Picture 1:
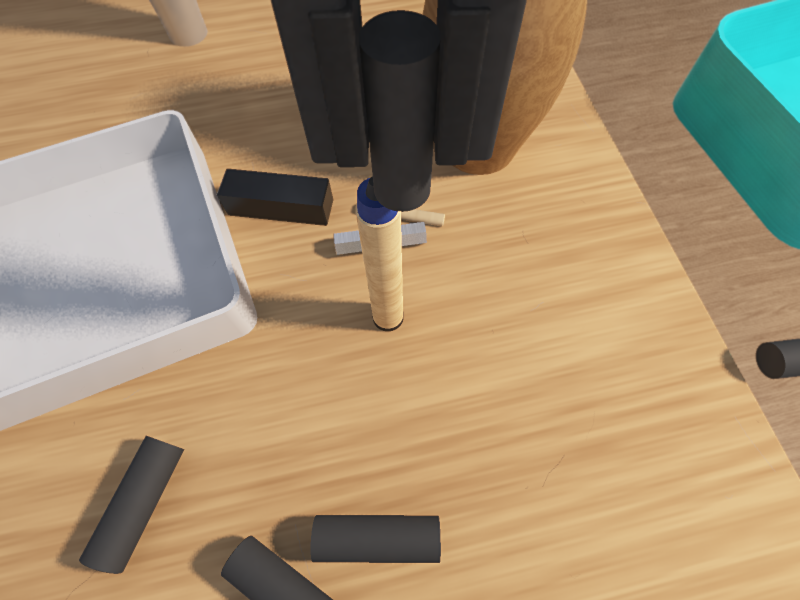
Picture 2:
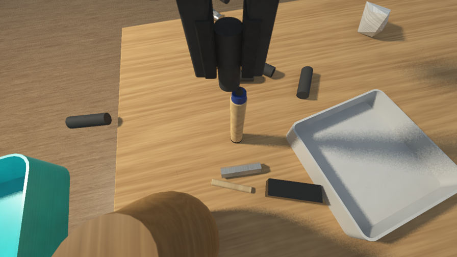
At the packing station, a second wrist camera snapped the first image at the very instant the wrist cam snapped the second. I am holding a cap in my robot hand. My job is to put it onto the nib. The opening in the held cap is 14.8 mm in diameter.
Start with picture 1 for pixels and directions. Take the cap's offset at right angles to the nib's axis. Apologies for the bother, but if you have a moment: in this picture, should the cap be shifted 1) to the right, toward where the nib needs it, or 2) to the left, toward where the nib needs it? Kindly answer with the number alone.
2

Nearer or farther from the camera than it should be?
nearer

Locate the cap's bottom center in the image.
[402, 189]

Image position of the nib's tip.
[375, 180]

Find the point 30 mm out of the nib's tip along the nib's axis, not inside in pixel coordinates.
[368, 104]

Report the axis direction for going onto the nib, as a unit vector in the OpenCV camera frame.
[0.02, 0.43, 0.90]

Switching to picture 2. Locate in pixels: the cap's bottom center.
[229, 83]

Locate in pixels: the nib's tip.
[239, 88]

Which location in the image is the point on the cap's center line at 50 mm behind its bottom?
[228, 27]

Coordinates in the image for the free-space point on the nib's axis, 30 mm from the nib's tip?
[241, 60]

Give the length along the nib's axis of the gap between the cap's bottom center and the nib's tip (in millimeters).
1.0 mm

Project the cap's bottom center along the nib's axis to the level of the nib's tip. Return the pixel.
[229, 84]

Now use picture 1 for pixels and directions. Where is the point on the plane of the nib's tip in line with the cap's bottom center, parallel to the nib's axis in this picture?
[402, 191]
